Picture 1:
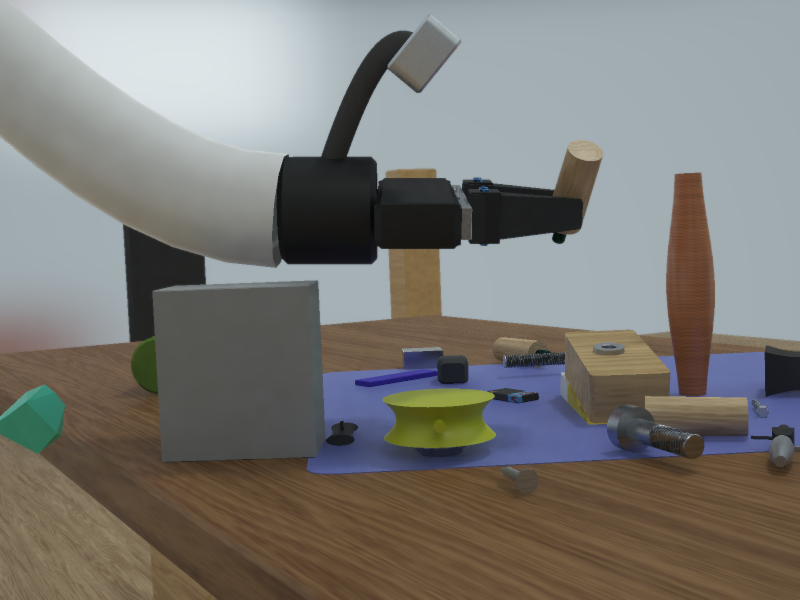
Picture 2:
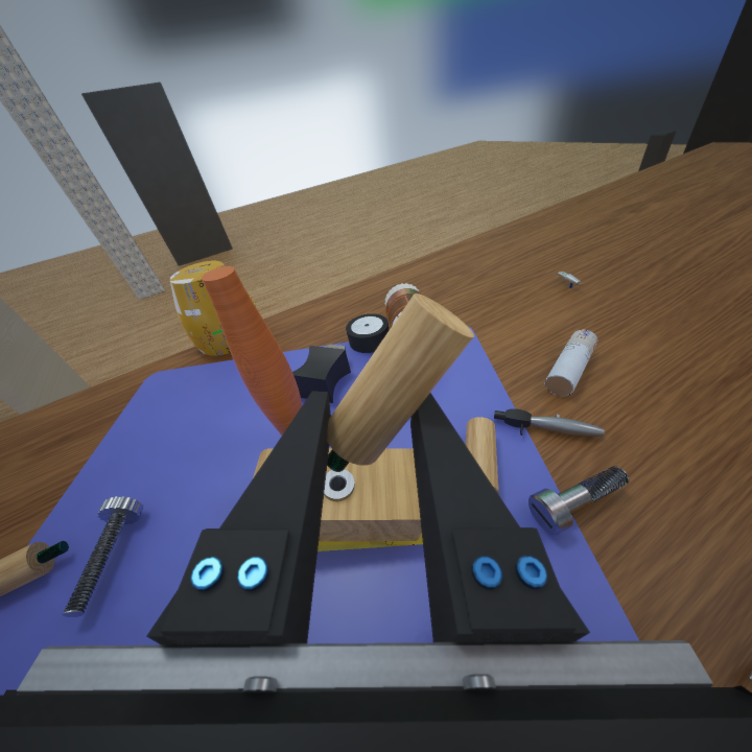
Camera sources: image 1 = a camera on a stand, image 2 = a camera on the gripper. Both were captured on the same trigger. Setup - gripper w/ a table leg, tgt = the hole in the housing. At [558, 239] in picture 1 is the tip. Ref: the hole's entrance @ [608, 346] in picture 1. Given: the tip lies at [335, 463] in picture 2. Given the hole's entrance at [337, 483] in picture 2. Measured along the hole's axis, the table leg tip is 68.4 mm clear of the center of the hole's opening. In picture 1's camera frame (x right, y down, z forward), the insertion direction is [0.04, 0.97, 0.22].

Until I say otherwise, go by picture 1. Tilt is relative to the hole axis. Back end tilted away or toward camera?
toward
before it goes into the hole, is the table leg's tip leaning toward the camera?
no
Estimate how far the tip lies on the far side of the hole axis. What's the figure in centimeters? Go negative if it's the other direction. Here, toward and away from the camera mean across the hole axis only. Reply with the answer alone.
-1.13
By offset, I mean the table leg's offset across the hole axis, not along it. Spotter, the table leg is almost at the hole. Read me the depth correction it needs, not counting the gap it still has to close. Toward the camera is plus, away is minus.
-11.3 mm
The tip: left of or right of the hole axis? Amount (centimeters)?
left, 3.01 cm
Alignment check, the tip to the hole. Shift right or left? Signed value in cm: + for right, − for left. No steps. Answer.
3.01
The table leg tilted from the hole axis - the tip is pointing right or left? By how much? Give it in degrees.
left, 14°
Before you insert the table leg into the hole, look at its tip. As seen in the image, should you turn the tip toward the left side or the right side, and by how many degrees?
The right side, 14 degrees
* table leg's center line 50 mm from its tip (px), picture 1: [578, 172]
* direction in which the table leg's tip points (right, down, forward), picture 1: [-0.13, 0.72, 0.68]
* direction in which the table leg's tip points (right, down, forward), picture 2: [-0.51, 0.74, 0.43]
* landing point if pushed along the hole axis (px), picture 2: [344, 540]
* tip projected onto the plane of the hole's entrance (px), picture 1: [558, 351]
